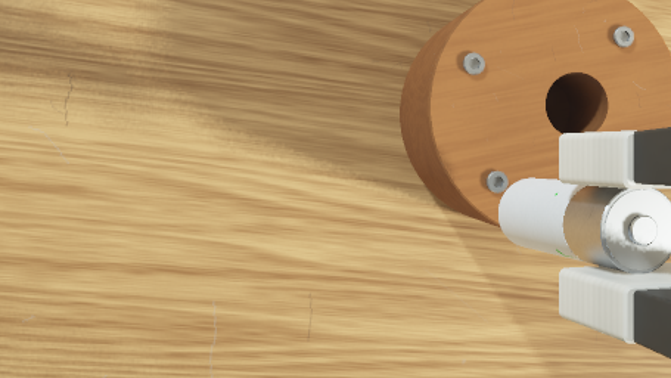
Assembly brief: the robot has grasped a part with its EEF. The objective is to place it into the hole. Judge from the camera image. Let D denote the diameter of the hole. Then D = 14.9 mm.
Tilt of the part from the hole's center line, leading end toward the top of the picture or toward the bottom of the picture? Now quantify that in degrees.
0 degrees
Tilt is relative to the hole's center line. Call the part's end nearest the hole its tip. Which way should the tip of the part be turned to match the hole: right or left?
Right
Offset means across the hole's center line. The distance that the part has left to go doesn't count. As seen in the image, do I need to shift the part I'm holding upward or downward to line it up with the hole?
upward
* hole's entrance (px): (577, 104)
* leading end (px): (530, 212)
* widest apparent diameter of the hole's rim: 66 px
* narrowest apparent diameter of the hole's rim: 62 px
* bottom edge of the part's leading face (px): (530, 247)
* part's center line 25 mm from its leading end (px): (579, 220)
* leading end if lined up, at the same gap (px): (601, 101)
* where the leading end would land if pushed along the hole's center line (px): (510, 207)
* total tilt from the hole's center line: 7 degrees
